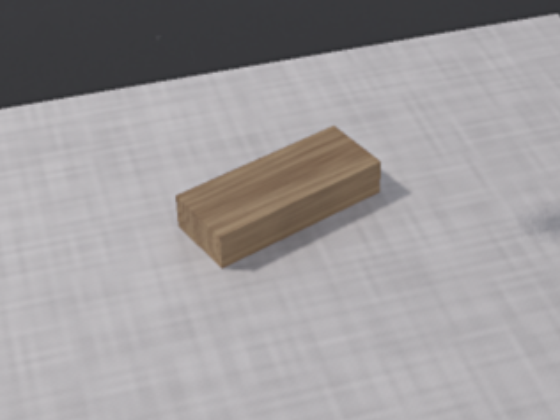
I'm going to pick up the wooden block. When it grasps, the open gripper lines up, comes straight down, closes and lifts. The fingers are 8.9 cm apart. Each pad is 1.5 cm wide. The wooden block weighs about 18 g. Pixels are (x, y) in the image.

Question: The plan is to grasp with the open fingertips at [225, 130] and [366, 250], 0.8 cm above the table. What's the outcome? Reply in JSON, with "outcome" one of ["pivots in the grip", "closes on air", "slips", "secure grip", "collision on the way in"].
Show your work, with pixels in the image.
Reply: Way in: clear.
The fingers overlap it by 0.7 cm from their tips.
Width at the pads: 2.8 cm
Once gripped, the pads press on it head-on.
Weight: about 18 g
Center of mass: [280, 193], 0.5 cm horizontally from the middle of where it's gripped
The pads can hold that.
Answer: {"outcome": "secure grip"}
